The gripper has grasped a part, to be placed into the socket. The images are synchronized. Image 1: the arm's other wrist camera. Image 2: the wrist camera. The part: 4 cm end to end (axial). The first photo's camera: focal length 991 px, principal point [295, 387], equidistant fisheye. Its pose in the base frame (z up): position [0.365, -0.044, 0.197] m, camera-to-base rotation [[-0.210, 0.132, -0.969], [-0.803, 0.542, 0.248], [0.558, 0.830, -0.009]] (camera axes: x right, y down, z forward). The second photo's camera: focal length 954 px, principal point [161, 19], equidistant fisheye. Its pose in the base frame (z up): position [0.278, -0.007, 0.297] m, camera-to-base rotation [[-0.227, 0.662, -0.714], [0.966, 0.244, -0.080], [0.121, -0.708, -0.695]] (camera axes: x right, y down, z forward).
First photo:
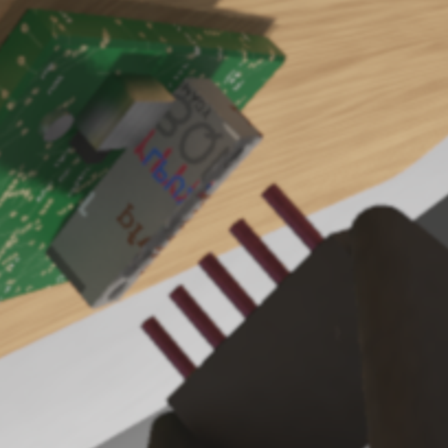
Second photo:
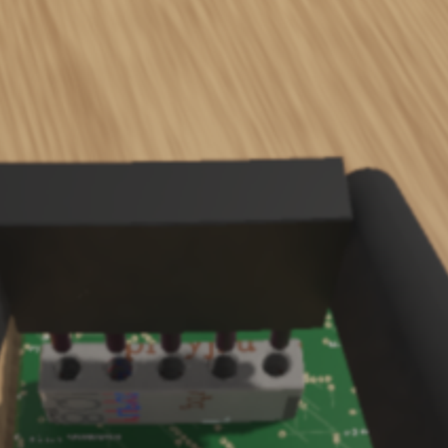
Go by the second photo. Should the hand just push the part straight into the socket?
Yes. It's lined up and straight, so slide it straight in.
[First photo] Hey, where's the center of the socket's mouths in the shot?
[175, 226]
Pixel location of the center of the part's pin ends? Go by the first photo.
[204, 257]
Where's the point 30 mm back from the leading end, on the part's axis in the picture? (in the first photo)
[327, 399]
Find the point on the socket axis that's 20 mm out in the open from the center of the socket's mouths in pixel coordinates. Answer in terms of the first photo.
[255, 317]
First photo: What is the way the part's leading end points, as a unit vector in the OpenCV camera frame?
[-0.65, -0.76, 0.08]
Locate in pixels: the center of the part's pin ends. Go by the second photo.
[170, 344]
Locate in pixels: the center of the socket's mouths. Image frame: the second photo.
[171, 366]
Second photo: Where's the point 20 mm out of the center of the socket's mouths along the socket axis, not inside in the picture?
[170, 305]
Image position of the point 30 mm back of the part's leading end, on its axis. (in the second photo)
[169, 237]
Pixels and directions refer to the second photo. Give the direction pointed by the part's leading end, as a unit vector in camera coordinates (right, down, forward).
[0.01, 0.71, 0.70]
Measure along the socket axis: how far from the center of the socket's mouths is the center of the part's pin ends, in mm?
7.2 mm
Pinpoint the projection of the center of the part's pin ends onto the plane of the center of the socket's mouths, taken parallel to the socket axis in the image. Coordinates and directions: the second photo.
[171, 364]
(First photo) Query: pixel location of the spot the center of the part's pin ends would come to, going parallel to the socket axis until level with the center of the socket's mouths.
[176, 225]
